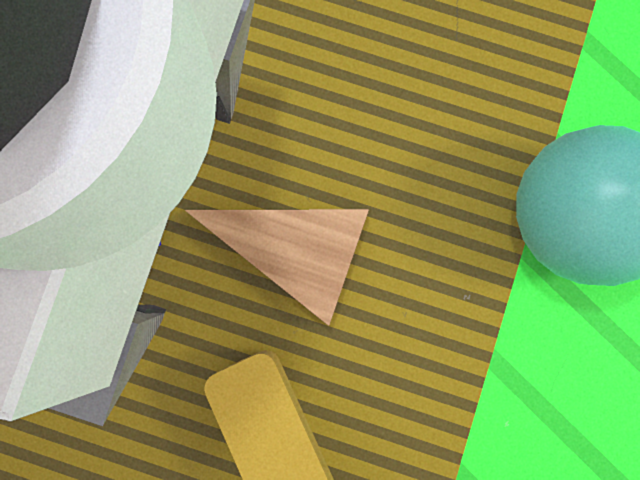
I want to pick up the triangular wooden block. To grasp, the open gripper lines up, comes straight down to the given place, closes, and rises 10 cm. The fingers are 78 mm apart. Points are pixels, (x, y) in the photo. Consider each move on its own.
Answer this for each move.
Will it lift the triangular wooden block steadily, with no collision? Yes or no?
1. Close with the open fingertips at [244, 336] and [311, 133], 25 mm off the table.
No
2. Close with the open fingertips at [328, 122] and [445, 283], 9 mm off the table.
No
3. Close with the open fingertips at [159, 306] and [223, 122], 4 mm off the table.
Yes
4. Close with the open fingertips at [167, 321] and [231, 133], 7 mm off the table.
Yes
